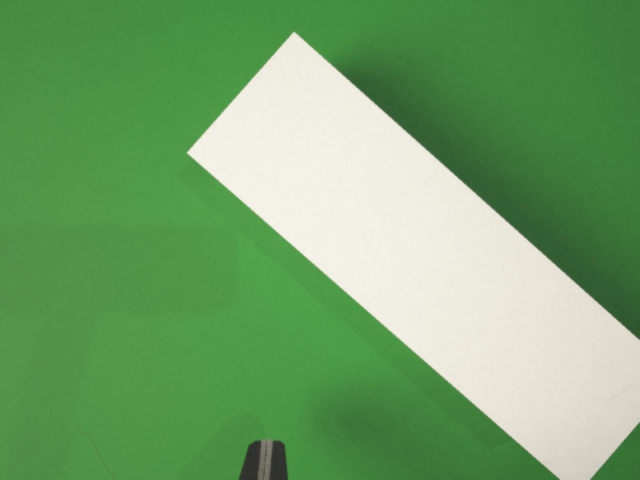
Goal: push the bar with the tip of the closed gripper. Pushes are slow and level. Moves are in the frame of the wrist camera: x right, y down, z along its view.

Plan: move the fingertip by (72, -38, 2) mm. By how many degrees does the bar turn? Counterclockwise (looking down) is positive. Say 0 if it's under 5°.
31
